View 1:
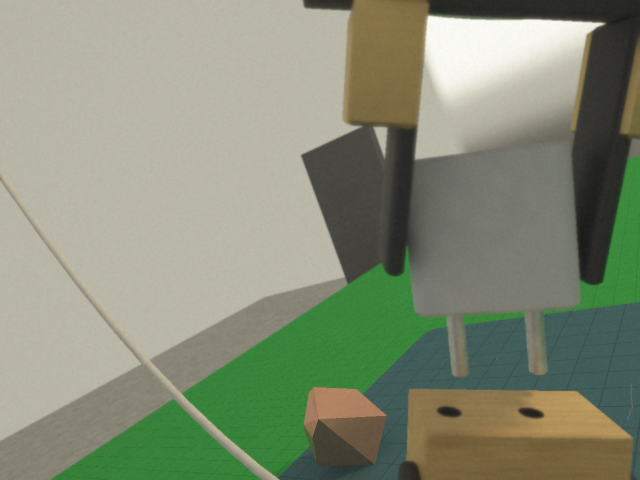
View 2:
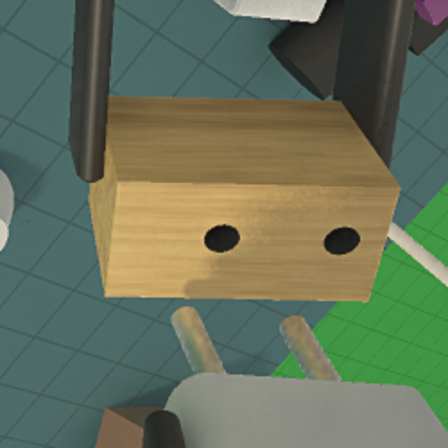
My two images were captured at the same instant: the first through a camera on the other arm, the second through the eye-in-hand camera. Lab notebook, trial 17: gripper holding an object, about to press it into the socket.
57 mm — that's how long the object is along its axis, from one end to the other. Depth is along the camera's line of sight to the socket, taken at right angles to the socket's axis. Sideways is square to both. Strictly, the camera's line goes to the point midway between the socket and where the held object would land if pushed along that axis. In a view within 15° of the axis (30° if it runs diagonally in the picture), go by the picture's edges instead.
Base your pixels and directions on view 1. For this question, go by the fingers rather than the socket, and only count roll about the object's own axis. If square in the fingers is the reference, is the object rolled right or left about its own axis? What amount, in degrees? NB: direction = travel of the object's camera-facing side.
left, 12 degrees
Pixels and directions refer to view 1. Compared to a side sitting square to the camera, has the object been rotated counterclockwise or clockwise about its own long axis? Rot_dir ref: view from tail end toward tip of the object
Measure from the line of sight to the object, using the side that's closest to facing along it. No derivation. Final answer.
counterclockwise
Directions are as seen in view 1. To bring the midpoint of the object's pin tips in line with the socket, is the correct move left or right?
left
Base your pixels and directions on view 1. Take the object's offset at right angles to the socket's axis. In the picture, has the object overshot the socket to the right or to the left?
It has overshot to the right.
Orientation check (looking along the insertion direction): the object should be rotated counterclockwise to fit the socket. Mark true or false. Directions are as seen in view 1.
True
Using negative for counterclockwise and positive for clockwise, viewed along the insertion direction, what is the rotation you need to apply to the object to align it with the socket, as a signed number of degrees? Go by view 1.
-12°
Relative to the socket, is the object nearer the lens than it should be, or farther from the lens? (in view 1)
Farther
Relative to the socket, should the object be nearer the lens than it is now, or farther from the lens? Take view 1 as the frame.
Nearer
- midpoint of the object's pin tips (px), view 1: [498, 373]
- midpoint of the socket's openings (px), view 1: [490, 412]
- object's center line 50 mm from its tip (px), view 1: [482, 179]
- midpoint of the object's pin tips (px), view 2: [237, 319]
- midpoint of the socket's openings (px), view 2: [281, 239]
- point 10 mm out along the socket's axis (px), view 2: [302, 284]
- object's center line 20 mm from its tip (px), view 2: [293, 425]
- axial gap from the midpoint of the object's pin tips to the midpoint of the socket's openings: 4.4 mm
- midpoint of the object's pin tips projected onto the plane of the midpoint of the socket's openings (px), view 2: [230, 299]
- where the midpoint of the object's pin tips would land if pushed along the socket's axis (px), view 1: [498, 389]
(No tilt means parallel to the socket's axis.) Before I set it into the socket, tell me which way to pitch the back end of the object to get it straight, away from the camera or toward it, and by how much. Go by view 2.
Toward the camera by 3°
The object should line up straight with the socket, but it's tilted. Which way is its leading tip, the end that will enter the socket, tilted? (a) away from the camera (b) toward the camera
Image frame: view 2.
b
